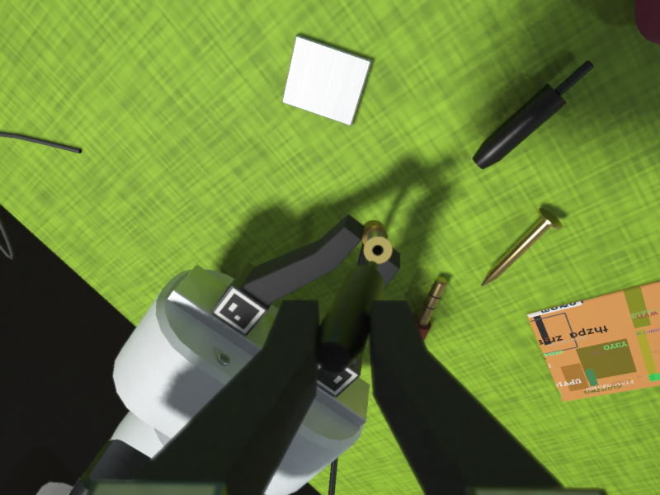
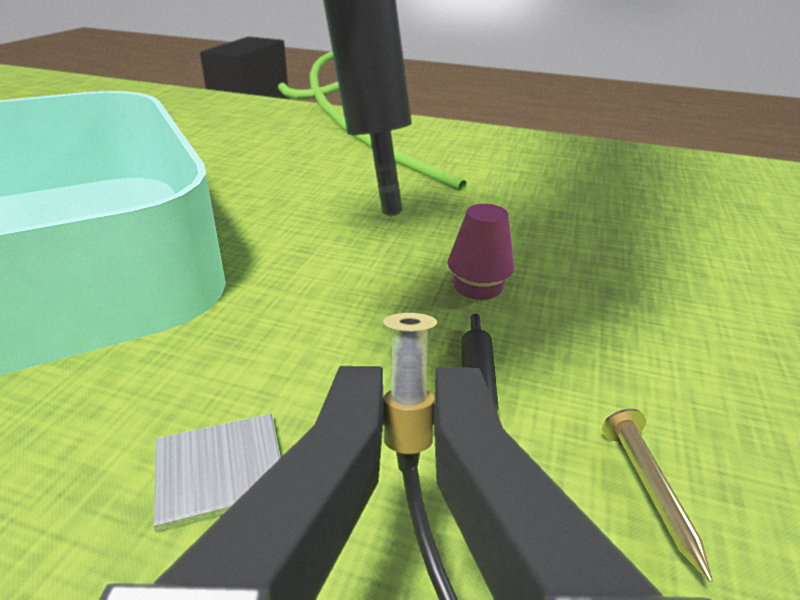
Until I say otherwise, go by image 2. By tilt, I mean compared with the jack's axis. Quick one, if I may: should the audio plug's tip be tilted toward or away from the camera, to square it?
Toward
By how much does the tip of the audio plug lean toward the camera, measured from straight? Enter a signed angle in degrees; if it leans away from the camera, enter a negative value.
-8°
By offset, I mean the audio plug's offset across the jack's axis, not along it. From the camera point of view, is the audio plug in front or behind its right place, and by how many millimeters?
In front, 0.9 mm
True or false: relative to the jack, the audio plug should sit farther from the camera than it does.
True
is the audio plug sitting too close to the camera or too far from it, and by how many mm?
too close to the camera, 0.9 mm
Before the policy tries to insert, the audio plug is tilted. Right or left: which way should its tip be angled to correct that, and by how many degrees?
Left, 9 degrees
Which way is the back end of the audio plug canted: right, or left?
It's canted left.
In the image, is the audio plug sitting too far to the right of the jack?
No
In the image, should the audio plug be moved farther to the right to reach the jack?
Yes
